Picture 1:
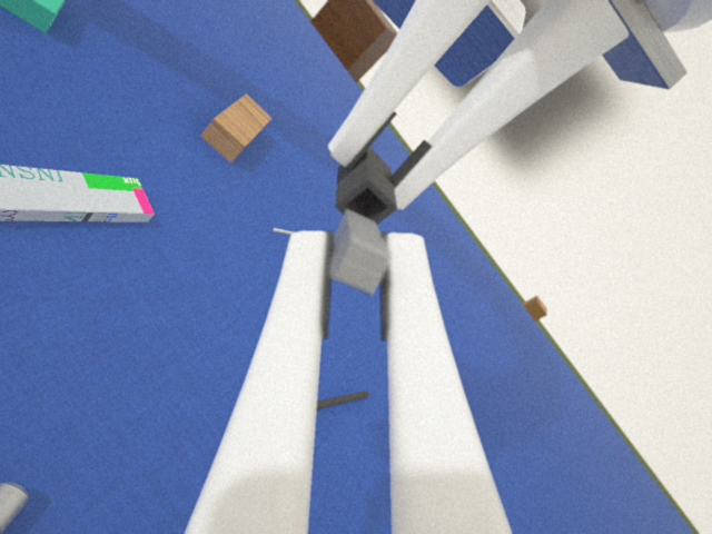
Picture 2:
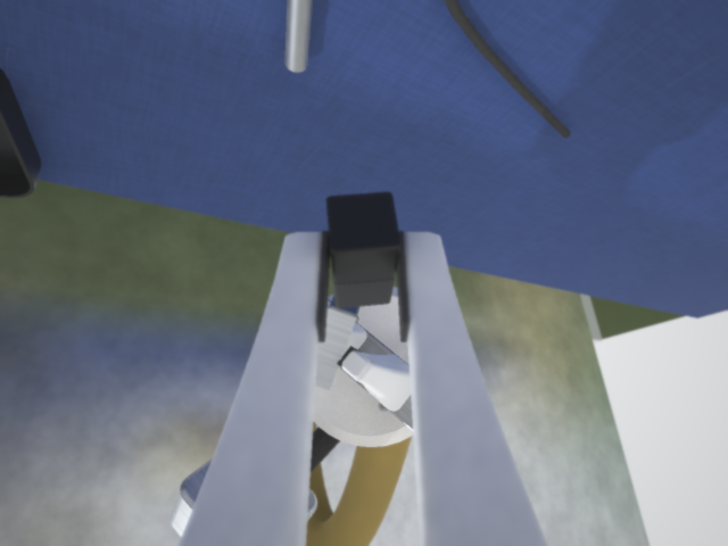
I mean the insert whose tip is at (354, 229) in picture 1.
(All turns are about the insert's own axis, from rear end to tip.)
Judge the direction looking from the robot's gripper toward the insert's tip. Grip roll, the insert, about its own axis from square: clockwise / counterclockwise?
Clockwise
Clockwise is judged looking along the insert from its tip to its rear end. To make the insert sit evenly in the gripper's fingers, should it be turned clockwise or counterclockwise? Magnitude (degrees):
Clockwise, 24 degrees
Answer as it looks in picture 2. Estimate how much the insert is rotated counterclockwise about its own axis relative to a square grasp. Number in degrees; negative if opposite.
+24
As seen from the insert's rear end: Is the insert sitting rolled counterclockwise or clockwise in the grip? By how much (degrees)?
Clockwise, 24 degrees
